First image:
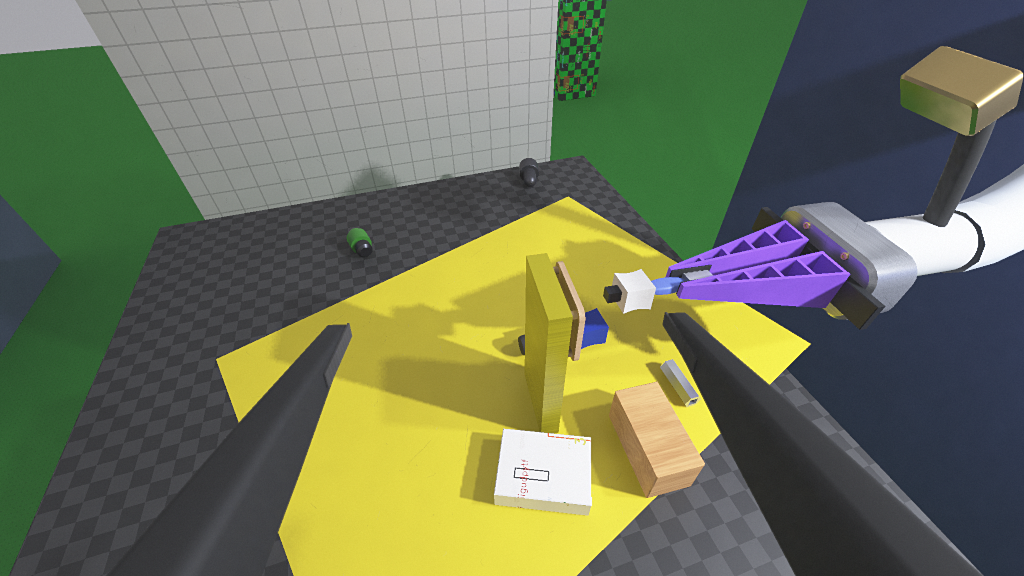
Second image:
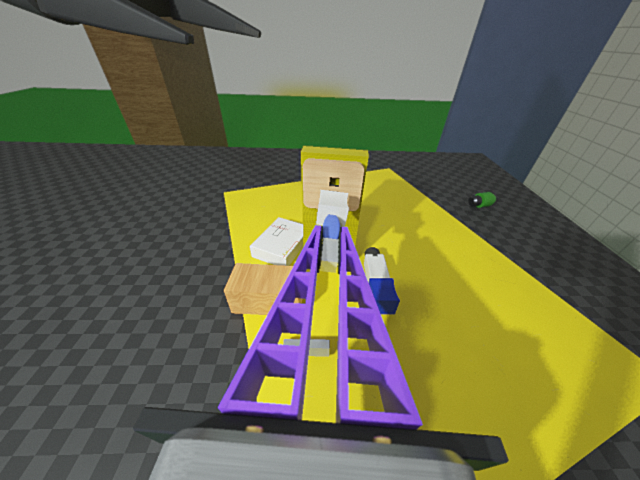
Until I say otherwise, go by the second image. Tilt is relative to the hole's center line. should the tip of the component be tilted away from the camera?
yes
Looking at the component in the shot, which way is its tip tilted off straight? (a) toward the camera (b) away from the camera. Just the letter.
a
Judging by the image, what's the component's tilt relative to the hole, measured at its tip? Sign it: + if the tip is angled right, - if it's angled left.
-2°
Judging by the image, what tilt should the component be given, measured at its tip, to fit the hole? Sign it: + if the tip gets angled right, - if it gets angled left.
2°
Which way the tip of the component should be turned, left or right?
It should be turned to the right.
